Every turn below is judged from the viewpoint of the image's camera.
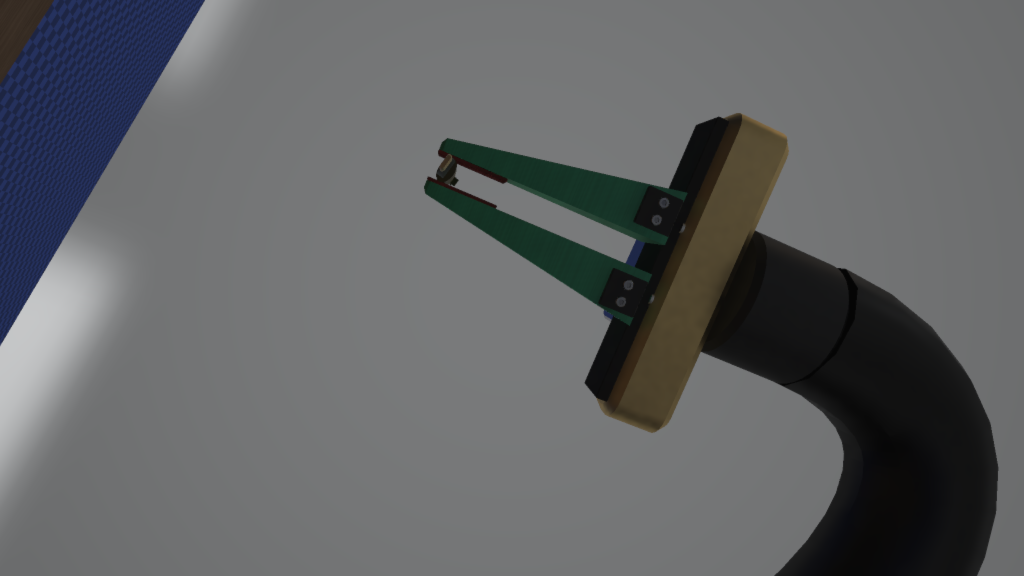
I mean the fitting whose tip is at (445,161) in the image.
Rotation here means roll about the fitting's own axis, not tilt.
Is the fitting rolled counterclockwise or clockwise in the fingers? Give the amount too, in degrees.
15° clockwise

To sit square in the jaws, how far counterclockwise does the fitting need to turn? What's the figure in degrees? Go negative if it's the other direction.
15
